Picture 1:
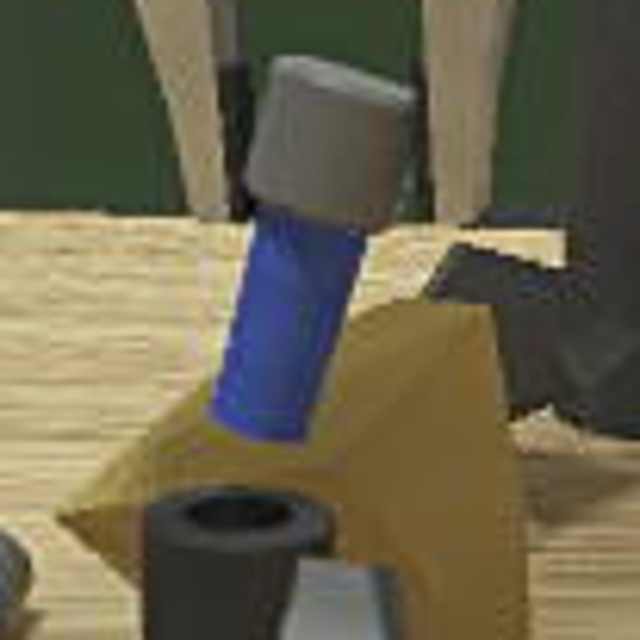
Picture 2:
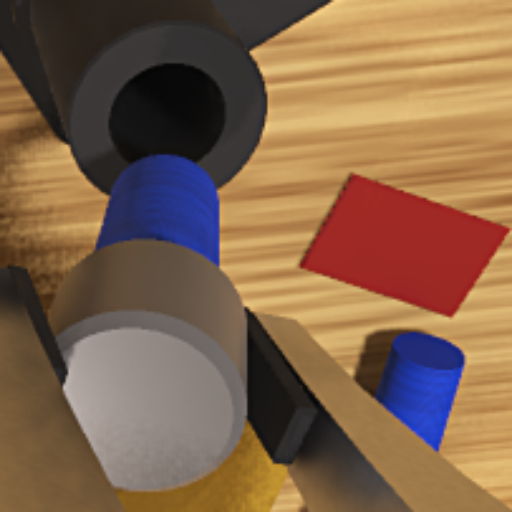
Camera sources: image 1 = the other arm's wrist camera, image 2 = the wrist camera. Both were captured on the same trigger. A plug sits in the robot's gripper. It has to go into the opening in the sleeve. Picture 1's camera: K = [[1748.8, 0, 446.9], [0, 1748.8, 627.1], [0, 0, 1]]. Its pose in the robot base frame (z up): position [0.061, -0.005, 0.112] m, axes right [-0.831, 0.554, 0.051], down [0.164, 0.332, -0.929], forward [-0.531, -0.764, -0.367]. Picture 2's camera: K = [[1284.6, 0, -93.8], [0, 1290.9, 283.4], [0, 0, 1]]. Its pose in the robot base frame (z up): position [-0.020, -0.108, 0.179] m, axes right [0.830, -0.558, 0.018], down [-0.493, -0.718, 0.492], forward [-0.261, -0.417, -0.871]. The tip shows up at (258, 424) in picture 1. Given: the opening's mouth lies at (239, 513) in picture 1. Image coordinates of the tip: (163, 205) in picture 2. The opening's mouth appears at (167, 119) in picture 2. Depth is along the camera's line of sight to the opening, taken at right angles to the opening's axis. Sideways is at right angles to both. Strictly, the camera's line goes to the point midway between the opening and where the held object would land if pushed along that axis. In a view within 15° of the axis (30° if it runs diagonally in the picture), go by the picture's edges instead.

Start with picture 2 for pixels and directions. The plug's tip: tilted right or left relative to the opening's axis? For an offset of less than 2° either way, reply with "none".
Right

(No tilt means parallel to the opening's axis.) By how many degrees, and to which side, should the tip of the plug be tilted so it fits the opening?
12° to the left

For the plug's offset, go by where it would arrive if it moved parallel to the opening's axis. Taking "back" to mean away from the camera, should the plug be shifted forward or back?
forward

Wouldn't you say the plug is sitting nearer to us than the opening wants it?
No

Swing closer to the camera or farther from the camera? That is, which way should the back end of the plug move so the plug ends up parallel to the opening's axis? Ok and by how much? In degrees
Farther, 8°
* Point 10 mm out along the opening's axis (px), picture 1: (239, 424)
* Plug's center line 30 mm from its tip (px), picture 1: (332, 158)
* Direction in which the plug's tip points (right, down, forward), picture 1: [-0.30, 0.88, 0.37]
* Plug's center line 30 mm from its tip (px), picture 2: (143, 354)
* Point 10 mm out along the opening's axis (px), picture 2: (186, 157)
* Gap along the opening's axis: 8.5 mm
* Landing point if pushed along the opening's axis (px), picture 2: (148, 170)
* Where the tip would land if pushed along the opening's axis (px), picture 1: (257, 498)
